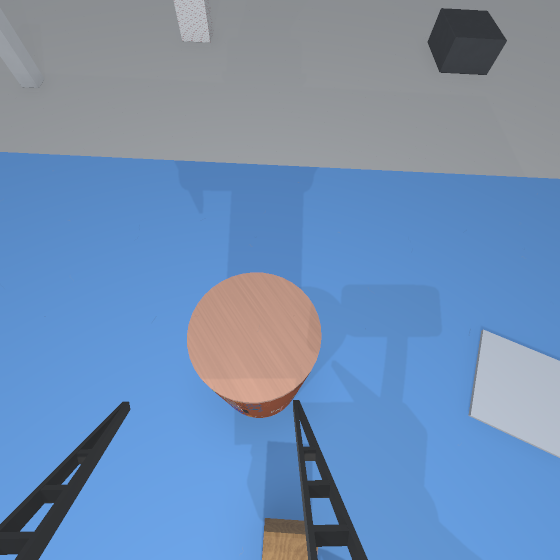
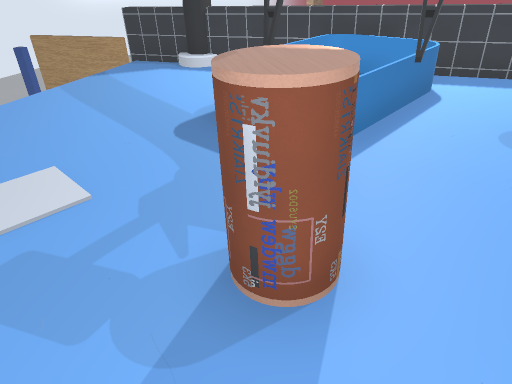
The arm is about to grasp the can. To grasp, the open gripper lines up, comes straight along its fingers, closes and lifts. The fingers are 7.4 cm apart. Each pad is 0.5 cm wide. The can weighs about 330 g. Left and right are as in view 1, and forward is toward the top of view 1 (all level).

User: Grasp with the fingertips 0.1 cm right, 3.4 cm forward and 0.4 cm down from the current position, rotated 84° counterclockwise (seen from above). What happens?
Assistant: It's held firmly, and lifts cleanly.
